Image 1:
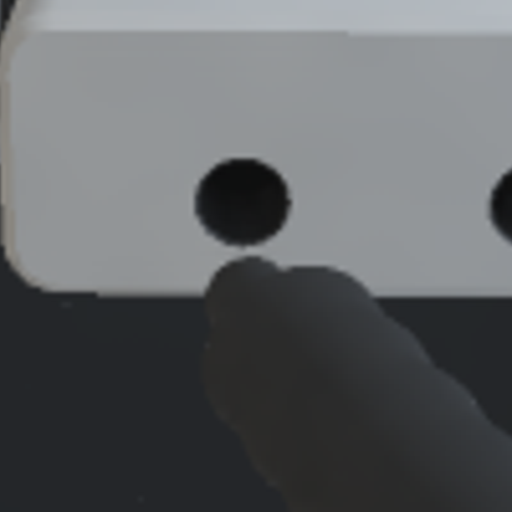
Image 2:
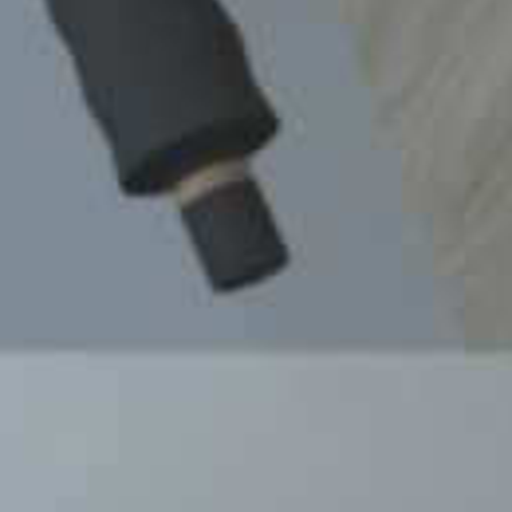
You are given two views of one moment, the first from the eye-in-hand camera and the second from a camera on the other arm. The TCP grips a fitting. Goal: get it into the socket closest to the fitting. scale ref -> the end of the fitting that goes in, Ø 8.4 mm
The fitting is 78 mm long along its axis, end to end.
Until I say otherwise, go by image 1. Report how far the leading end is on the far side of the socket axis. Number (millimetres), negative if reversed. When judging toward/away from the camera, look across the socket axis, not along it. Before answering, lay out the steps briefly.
Image 1: leading end at [244, 295], socket at [242, 202]
Image 2: leading end at [252, 276], socket at [271, 401]
Let g be the gap along the axis, d the offset away from image 1's camera, and s the offset to the right in image 1
s ≈ 0.2 mm
In image 1 it looks 8.8 mm out along the axis: 0.38 g + 0.93 d = 8.8
In image 2 it looks 12.4 mm out along the axis: 0.98 g - 0.22 d + 0.05 s = 12.4
Solving: g = 13.5 mm, d = 3.9 mm
Answer: 3.9

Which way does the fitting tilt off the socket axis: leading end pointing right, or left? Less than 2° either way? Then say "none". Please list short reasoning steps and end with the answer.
Leading end at [244, 295]
30 mm back along its center line: [367, 441]
If it were straight, that would be at [245, 451]
The difference has a component of 123.4 px right
At about 12.32 px/mm, that's 123.4 / 12.32 = 10.0 mm
Its rear end leans asin(10.0 / 30) = 19° that way, so its leading end points left
Answer: Left

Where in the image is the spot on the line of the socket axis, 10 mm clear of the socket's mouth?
[242, 242]

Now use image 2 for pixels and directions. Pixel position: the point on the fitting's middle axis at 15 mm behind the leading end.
[194, 143]

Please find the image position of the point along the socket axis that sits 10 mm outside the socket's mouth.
[264, 299]

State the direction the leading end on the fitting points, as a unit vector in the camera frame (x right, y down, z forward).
[0.33, 0.90, -0.29]

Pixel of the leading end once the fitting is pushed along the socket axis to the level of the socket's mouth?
[260, 410]

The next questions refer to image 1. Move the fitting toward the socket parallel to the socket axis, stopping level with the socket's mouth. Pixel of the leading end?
[244, 238]

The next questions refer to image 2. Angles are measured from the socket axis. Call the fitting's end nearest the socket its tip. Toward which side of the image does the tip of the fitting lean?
Right
